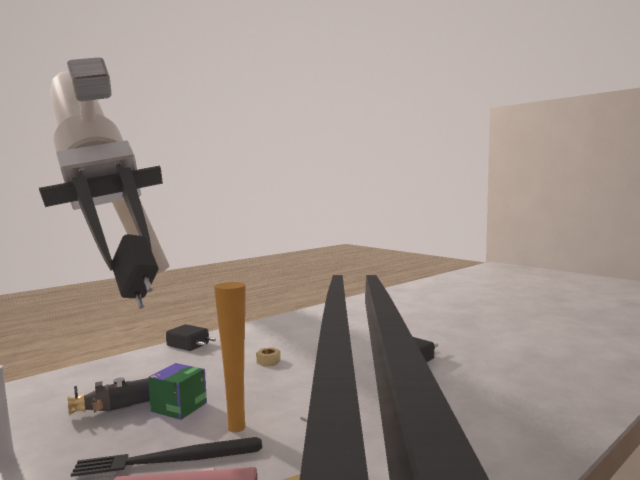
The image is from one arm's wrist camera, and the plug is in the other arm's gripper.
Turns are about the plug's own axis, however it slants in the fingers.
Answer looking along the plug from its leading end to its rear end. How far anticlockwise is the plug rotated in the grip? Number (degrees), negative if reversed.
-28
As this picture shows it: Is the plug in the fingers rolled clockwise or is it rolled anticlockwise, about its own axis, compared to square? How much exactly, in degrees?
clockwise, 28°
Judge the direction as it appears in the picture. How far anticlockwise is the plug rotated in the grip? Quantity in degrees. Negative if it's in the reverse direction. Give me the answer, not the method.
-28
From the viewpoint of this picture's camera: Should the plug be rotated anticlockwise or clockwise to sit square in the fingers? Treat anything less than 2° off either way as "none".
anticlockwise
